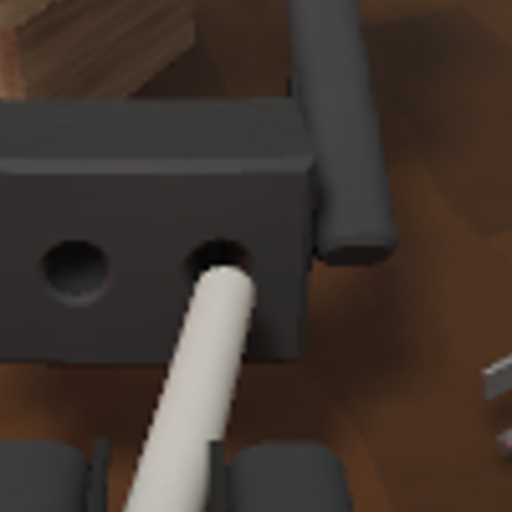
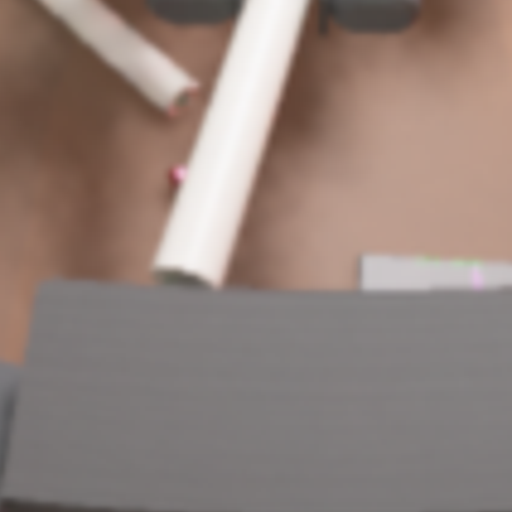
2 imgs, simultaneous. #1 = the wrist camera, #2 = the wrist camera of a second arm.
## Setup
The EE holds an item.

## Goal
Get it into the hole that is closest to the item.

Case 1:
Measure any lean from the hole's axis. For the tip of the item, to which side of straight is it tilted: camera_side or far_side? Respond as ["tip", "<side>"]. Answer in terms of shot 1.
["tip", "far_side"]
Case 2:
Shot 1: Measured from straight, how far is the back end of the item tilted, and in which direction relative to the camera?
2°, toward the camera
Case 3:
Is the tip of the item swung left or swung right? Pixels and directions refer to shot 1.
It's swung right.
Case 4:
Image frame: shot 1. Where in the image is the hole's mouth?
(219, 271)
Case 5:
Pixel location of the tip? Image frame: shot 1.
(225, 292)
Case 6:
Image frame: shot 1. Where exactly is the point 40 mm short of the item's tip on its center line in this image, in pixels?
(182, 450)
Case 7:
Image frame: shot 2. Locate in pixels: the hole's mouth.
(179, 351)
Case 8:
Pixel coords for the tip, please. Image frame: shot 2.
(184, 283)
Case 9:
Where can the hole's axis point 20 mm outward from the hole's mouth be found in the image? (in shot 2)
(191, 219)
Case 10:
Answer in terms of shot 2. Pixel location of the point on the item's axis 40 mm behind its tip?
(259, 55)
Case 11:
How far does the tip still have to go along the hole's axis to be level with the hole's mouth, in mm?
9.1 mm
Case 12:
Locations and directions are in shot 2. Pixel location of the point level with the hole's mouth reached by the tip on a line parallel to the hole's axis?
(178, 346)
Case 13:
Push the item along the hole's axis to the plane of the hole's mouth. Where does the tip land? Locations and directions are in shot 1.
(220, 263)
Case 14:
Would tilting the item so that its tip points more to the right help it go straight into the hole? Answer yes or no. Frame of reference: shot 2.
yes
